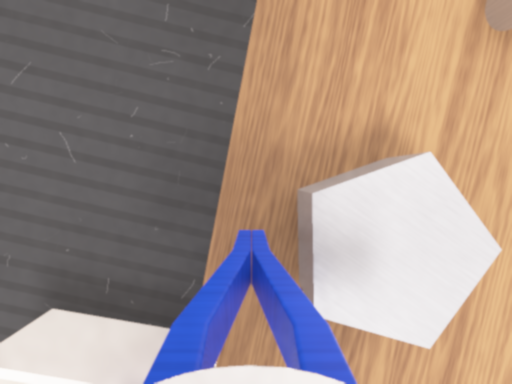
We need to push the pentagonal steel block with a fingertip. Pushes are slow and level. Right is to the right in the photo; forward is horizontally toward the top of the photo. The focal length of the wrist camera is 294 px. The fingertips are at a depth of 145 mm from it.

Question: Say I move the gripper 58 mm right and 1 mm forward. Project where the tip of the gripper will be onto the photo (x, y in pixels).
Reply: (368, 244)

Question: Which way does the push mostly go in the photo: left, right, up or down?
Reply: right

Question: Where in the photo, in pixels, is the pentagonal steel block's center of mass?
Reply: (377, 242)

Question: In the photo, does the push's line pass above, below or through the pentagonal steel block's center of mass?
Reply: Through it

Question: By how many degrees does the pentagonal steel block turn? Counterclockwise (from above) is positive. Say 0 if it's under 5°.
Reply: 0

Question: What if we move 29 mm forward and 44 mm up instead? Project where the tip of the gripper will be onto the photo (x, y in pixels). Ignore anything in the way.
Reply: (251, 191)

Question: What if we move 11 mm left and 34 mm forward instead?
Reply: (227, 177)
